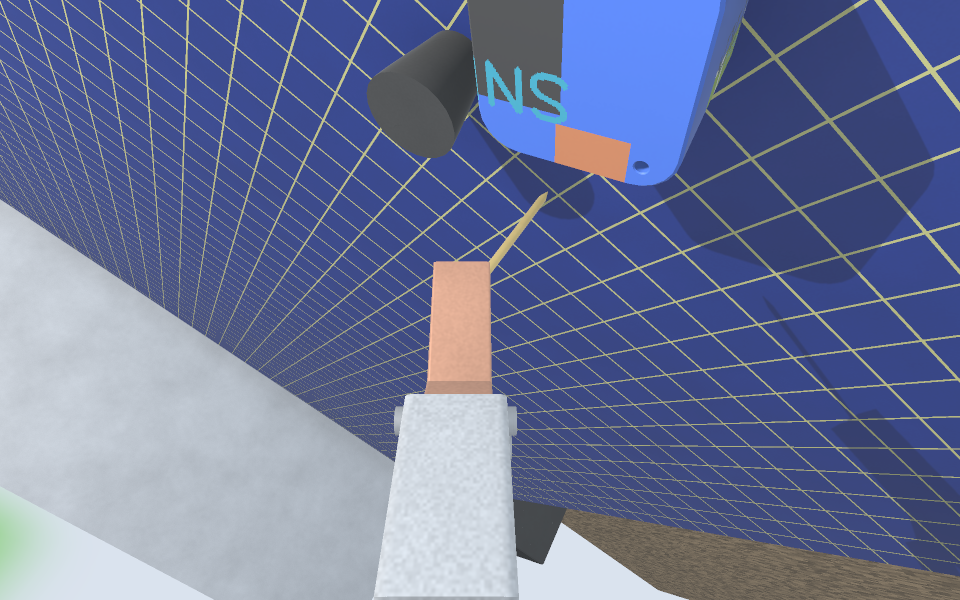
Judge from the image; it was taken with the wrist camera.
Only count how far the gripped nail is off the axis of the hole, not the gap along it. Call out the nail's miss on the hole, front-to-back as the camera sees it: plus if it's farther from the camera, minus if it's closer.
+16 mm
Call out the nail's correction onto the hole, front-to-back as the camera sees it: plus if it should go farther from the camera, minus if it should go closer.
-16 mm
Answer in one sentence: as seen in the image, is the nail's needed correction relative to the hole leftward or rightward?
Its needed correction is rightward.
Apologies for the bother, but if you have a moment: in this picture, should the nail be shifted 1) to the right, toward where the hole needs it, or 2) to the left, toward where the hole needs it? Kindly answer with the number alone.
1
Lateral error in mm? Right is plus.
-18 mm
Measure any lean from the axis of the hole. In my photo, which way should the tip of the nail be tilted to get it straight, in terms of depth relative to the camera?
Toward the camera
